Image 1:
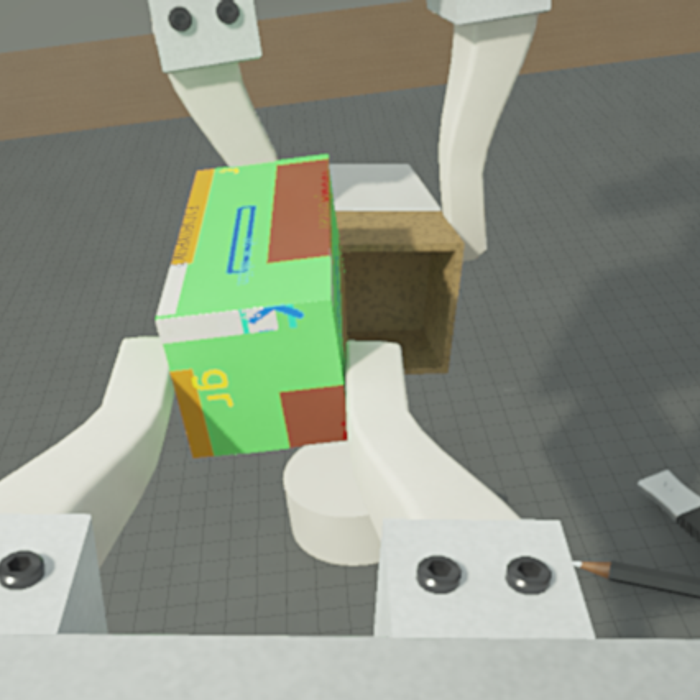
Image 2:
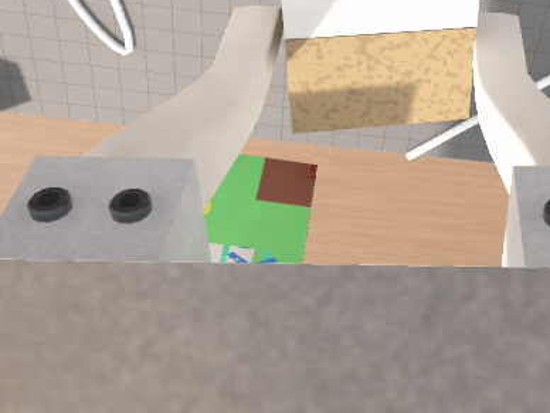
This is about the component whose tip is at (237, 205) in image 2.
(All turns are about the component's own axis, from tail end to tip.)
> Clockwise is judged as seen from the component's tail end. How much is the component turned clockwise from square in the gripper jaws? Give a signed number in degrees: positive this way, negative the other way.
-9.1
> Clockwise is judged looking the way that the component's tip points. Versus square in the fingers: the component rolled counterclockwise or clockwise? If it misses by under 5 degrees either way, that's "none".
Counterclockwise
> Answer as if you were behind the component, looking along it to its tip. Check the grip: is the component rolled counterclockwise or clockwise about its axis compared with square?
Counterclockwise
